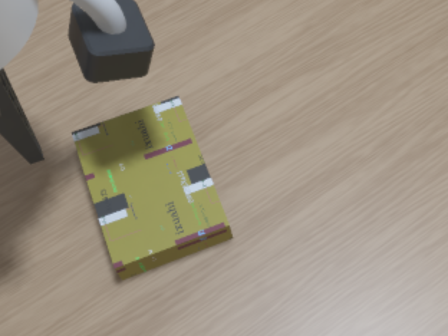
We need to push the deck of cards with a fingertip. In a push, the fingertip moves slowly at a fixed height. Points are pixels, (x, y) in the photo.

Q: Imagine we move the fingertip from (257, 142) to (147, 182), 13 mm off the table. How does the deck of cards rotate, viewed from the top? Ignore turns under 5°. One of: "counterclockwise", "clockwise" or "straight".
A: straight
